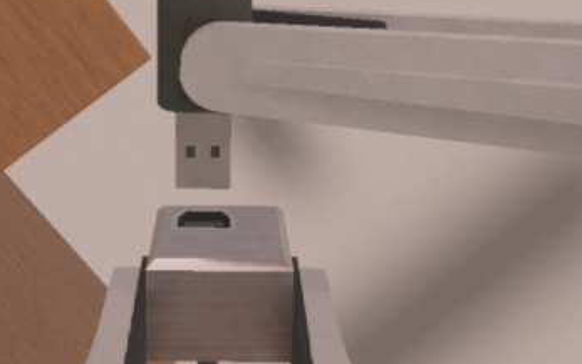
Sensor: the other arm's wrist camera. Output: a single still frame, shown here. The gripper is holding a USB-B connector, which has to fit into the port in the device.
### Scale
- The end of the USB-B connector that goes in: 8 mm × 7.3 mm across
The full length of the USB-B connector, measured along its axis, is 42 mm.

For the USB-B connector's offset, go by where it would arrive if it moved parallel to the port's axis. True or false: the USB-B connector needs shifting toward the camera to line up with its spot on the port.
False

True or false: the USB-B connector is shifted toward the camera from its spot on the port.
True

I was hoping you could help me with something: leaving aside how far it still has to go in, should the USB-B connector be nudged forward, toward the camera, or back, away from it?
back
